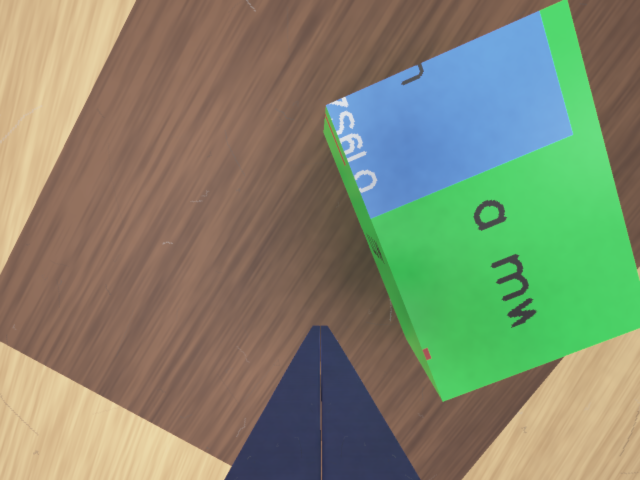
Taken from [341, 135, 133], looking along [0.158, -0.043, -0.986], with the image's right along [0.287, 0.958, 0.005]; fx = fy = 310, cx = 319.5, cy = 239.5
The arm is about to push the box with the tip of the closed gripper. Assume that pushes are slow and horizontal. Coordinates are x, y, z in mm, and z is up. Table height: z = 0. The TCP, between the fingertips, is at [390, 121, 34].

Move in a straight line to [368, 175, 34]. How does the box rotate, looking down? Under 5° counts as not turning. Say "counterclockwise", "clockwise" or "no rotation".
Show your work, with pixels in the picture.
The push goes from [320, 338] to [461, 234].
In the picture, it goes mostly right.
The center of mass is at [464, 215]. Projected to the push's height, it's at [484, 218].
The push's line passes through the center of mass.
Pushing right, through the center of mass, slides it with almost no turn.
Answer: no rotation
